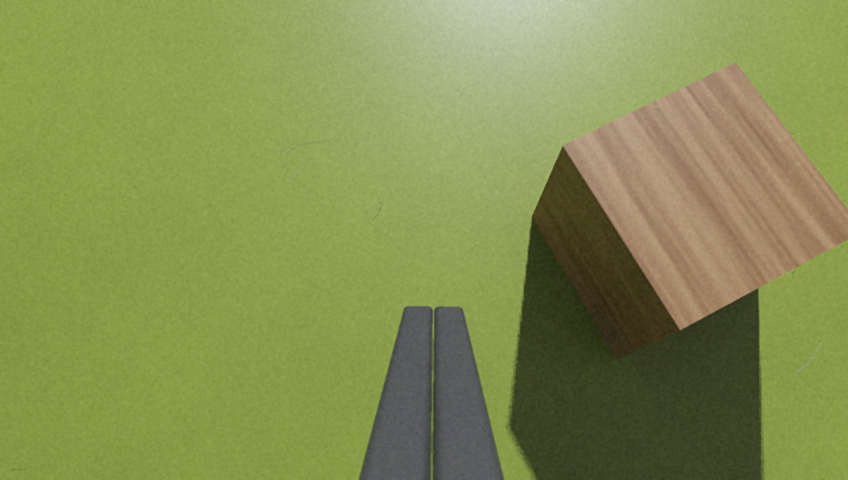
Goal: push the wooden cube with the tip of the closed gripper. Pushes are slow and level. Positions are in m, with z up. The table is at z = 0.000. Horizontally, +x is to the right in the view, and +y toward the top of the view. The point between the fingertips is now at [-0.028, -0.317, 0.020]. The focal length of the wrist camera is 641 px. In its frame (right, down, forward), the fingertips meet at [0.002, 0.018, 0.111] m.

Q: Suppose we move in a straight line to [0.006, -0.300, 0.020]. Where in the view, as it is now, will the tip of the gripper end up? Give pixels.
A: [620, 246]

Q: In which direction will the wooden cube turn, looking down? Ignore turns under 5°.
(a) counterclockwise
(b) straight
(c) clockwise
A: b
